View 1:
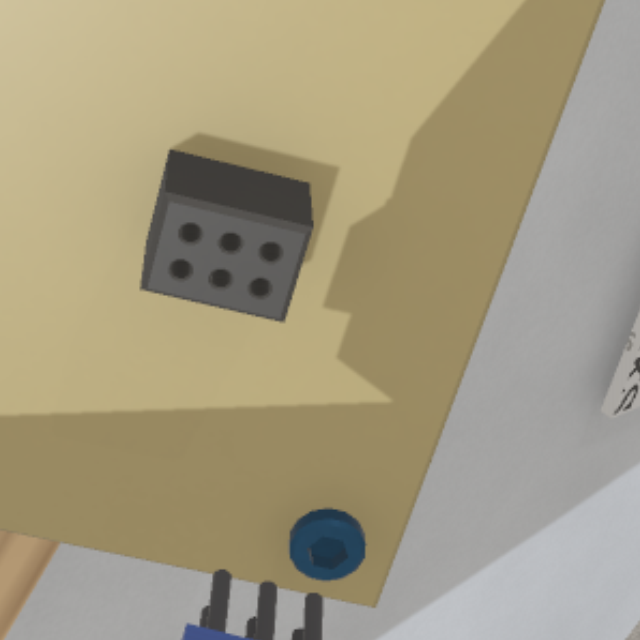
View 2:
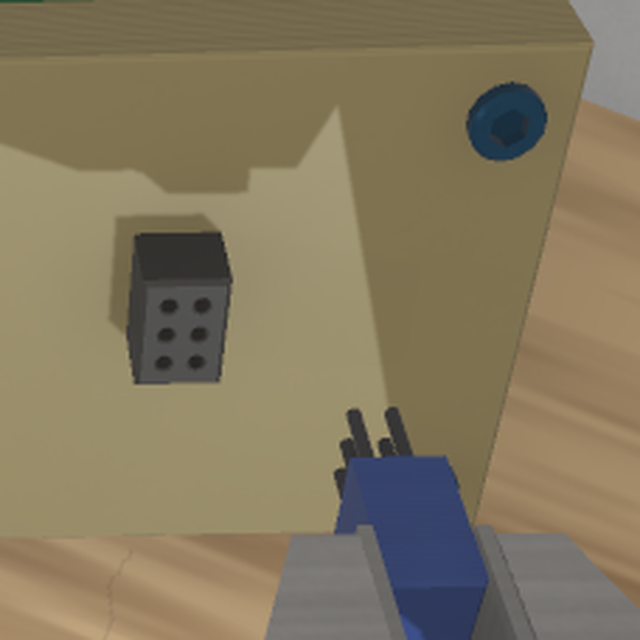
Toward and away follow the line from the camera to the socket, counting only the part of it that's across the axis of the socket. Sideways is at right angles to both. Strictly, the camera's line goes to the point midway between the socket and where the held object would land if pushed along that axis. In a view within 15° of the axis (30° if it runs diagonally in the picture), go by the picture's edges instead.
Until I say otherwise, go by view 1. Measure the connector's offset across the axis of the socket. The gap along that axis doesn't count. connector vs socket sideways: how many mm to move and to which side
2 mm, left
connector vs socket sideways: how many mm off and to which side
2 mm, right
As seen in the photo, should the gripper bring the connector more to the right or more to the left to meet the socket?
It should bring it more to the left.
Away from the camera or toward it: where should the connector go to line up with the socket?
Toward it
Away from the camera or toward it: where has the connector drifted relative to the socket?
Away from it
